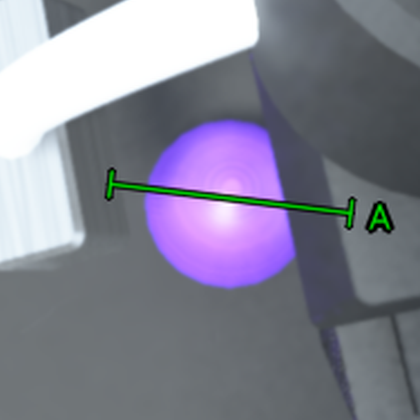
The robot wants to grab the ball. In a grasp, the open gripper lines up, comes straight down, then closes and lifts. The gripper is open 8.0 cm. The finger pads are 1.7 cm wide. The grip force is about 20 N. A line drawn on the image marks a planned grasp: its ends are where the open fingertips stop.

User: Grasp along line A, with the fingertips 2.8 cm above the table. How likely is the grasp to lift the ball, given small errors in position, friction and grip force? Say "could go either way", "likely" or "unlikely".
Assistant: likely
